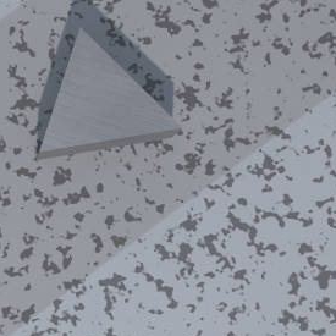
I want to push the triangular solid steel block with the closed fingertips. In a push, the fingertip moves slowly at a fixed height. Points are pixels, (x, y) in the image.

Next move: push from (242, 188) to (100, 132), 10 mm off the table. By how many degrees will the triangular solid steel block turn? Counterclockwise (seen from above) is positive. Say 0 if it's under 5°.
0
